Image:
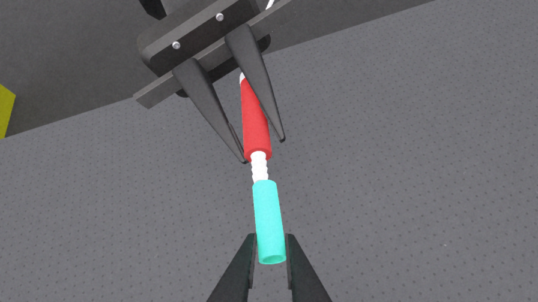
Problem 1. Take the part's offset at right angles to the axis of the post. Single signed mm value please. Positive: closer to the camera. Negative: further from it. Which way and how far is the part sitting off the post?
3.1
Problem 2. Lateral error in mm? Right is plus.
1.6 mm
